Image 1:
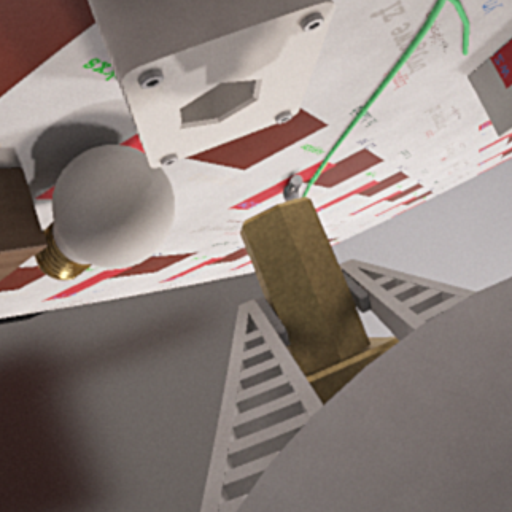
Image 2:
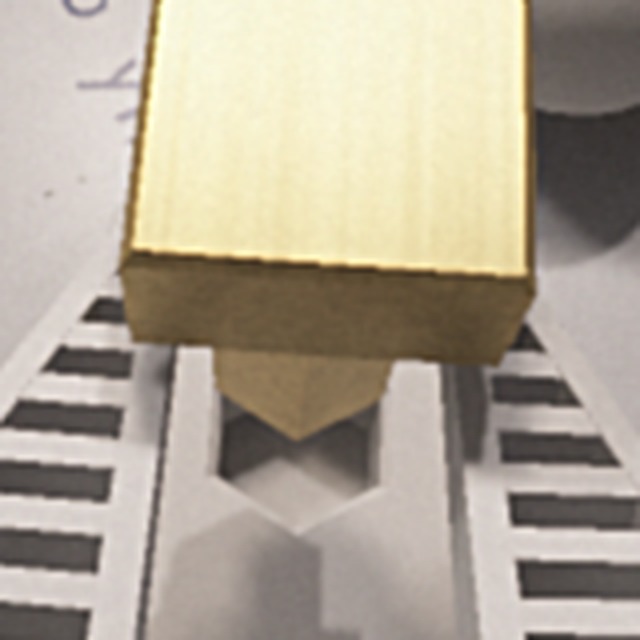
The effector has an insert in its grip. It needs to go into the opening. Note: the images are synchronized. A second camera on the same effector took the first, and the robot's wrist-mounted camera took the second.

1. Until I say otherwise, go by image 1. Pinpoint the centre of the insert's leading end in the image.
(272, 212)
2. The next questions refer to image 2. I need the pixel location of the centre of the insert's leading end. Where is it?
(300, 350)
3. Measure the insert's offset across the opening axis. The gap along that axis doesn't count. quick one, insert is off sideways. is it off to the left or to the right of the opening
to the left
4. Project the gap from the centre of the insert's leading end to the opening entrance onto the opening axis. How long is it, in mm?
29.1 mm
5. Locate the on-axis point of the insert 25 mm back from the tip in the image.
(315, 251)
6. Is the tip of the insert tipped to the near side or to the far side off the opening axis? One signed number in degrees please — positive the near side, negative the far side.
0
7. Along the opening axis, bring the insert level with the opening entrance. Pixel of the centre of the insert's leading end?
(289, 432)
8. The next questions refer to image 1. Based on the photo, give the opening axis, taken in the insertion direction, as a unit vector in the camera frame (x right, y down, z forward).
[-0.34, -0.90, 0.26]
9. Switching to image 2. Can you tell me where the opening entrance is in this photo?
(300, 433)
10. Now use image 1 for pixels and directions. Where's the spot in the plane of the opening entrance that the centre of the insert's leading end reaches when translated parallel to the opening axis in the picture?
(224, 103)
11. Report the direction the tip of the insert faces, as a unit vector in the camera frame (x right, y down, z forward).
[-0.34, -0.90, 0.26]
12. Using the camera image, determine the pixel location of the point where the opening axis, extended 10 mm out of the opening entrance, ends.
(235, 140)
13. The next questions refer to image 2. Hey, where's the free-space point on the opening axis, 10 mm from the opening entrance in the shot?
(304, 408)
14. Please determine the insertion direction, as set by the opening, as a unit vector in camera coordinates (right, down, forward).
[-0.11, 0.43, 0.90]
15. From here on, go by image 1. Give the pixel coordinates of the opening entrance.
(219, 104)
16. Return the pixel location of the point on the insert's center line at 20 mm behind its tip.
(305, 293)
